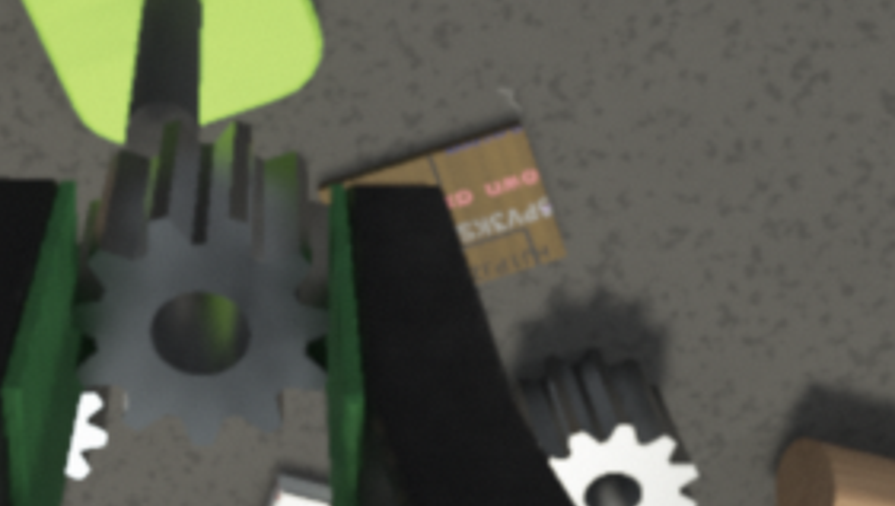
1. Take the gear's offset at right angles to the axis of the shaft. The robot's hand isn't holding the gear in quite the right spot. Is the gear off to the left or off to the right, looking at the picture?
It's off to the right.
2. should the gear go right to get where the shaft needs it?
no
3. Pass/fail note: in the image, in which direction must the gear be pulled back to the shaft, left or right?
Left
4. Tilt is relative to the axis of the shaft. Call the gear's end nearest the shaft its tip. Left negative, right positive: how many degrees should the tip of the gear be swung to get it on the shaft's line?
-2.3°
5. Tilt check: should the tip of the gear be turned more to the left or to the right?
left
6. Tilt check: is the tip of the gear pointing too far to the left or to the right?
right
